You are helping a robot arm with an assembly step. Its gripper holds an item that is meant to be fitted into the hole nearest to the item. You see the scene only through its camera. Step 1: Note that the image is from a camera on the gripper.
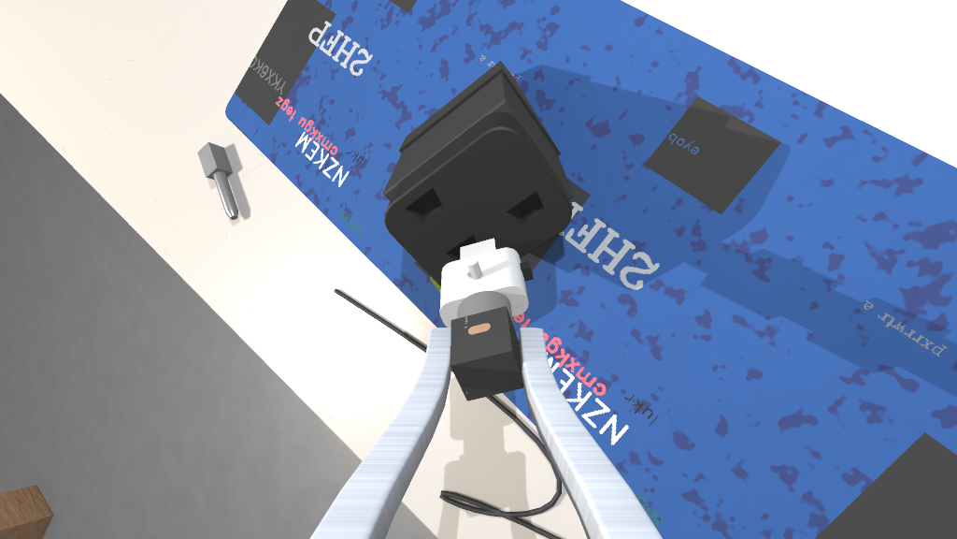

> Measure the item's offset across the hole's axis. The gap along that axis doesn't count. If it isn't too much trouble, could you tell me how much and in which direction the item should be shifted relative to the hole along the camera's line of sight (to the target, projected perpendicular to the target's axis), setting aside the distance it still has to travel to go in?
3.8 mm away from the camera
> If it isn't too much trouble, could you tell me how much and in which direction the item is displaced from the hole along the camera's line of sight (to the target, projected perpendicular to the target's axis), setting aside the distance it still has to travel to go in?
3.8 mm toward the camera
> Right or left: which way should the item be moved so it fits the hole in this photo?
left
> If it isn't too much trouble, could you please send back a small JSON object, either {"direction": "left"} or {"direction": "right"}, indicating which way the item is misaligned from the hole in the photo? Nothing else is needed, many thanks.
{"direction": "right"}
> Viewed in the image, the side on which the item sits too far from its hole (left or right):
Right
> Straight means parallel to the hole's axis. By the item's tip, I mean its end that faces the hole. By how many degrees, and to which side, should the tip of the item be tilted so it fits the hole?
3.0° to the right
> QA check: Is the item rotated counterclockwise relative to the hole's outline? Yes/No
No
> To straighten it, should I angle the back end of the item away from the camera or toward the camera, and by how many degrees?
Toward the camera, 4.0 degrees
